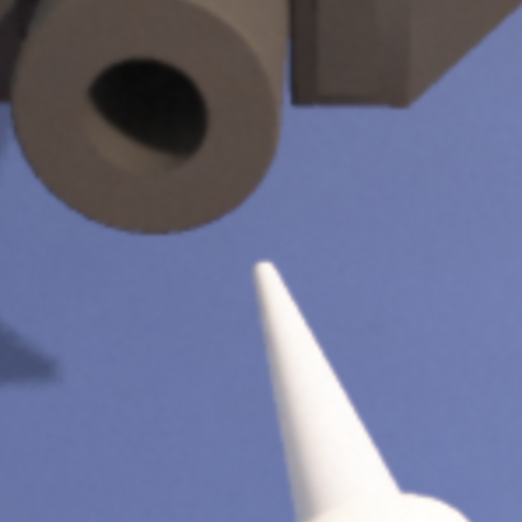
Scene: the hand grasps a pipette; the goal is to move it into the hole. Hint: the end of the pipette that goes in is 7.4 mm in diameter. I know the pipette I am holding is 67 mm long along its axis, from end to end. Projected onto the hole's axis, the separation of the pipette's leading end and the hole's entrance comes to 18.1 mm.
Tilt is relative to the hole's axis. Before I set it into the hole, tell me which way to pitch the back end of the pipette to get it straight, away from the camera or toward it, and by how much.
Toward the camera by 4°

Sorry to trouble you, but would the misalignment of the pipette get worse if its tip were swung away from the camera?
No

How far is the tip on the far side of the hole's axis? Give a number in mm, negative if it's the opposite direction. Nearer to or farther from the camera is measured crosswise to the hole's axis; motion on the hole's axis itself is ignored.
+1.5

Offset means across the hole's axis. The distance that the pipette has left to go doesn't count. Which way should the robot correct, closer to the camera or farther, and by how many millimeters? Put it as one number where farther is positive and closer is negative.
-1.5 mm

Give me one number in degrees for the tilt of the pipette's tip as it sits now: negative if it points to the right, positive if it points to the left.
+15°

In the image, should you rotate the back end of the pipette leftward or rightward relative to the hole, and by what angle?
Leftward, 15°
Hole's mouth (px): (145, 116)
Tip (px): (263, 270)
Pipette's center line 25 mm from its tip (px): (347, 508)
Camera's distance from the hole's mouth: 14.2 cm
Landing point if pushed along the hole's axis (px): (272, 156)
